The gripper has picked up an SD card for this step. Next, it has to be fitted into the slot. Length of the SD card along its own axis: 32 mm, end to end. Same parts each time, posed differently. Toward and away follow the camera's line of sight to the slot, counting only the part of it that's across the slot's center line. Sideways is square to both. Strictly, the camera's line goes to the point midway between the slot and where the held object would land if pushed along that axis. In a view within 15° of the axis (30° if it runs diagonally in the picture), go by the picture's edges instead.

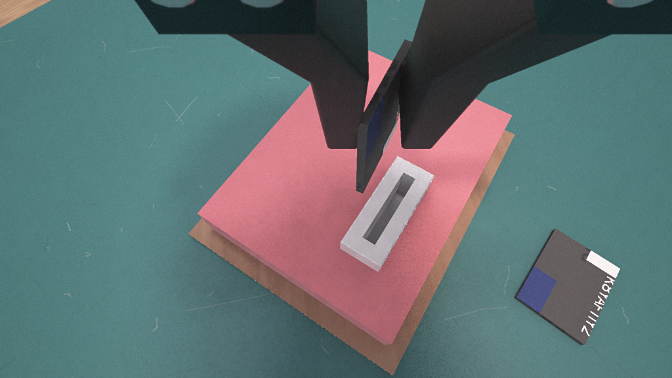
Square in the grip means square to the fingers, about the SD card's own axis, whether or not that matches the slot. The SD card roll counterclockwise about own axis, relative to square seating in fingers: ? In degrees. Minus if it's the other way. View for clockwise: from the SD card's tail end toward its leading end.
-26.4
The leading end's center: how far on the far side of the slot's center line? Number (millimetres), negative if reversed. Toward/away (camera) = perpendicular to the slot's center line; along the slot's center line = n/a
7.8
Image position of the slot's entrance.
[389, 206]
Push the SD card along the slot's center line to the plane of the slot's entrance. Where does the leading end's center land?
[372, 179]

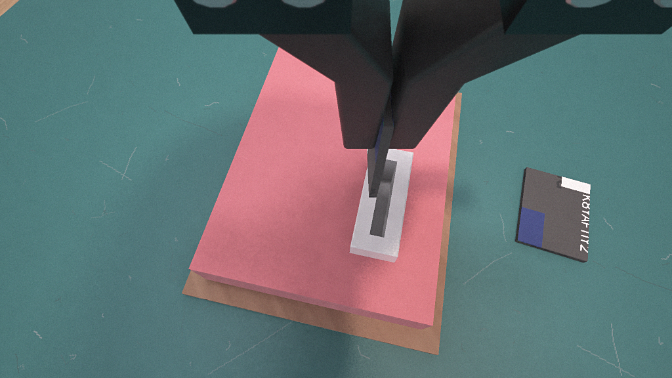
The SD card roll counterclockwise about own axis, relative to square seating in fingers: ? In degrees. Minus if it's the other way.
0.0
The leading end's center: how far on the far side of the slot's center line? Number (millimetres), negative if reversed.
5.1
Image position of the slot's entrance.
[384, 196]
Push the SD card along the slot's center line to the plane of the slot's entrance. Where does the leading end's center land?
[367, 177]

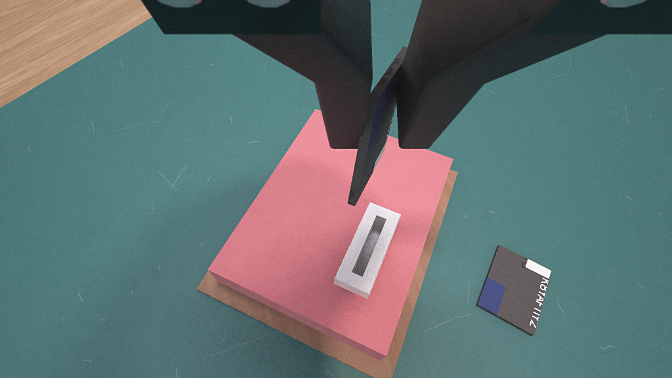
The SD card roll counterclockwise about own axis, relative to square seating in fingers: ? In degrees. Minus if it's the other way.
-23.7
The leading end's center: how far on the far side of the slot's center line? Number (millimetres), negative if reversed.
0.0
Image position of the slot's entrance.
[369, 244]
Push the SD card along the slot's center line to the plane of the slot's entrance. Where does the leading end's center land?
[353, 239]

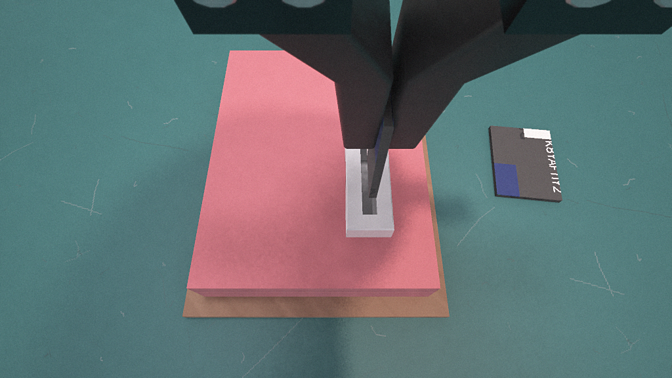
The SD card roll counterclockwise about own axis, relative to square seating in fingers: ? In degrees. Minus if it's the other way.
0.0
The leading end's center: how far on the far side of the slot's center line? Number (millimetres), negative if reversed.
0.0
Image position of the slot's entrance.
[368, 175]
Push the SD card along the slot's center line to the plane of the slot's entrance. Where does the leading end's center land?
[368, 175]

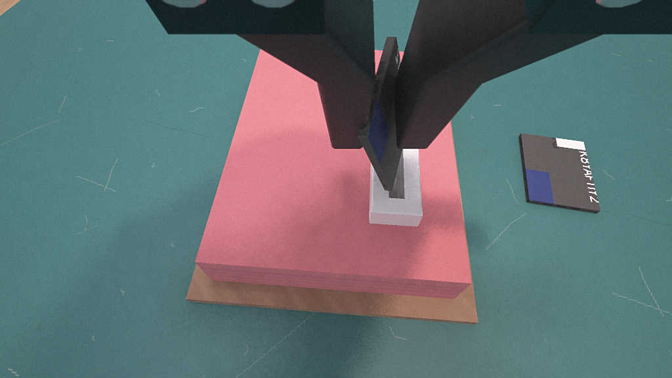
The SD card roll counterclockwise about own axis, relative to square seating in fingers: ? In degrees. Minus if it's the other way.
-16.5
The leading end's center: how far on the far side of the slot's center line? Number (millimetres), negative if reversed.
0.2
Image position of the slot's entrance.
[396, 160]
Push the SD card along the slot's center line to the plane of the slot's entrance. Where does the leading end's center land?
[396, 160]

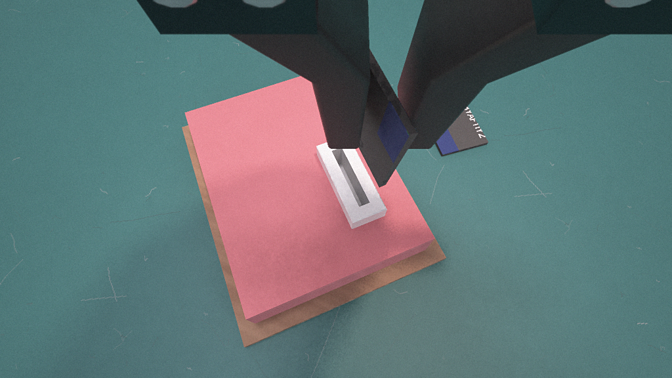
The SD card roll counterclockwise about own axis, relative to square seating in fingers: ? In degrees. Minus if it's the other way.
24.9
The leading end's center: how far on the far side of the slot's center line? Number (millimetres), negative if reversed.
-8.2
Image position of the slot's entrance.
[350, 175]
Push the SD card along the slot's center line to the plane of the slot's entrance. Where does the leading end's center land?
[357, 196]

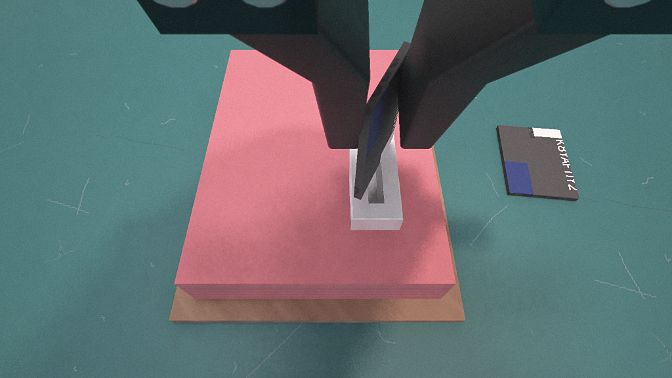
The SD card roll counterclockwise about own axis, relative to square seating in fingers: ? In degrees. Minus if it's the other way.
-25.7
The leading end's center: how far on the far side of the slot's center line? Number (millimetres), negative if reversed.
-1.9
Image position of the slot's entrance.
[373, 164]
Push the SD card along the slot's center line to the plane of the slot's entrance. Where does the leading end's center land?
[373, 169]

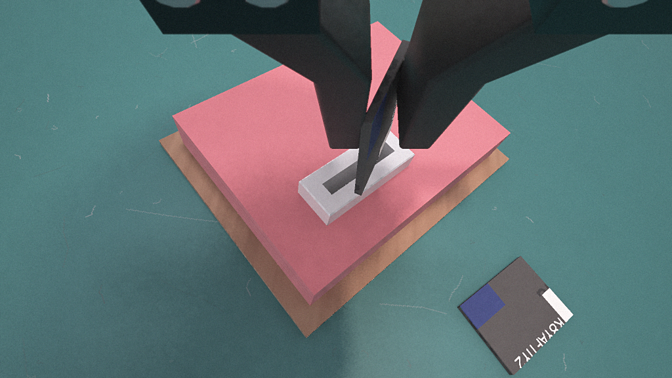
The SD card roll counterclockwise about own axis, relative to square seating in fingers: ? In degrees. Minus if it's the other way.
-23.5
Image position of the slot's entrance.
[360, 166]
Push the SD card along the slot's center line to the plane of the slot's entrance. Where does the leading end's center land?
[369, 170]
